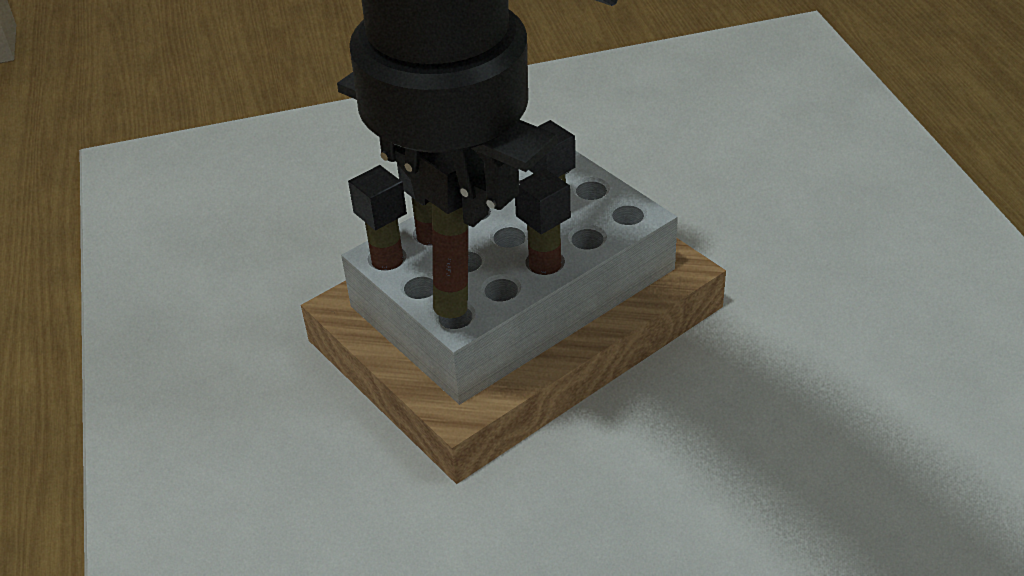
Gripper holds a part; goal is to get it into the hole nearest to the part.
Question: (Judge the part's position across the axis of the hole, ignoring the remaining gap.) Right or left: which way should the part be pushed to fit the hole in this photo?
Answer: It should be pushed to the right.
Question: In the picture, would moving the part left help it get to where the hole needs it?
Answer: No
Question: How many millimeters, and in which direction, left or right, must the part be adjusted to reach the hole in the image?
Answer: 2 mm, right
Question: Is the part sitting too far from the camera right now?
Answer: No
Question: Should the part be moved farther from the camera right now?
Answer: Yes
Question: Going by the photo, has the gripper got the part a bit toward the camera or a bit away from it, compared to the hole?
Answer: A bit toward the camera, 6 mm.
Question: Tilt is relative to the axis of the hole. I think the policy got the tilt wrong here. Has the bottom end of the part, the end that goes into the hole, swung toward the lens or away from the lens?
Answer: toward
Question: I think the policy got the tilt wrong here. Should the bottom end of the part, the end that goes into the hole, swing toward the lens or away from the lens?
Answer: away
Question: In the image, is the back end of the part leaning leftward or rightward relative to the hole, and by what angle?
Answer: Rightward, 5.0°
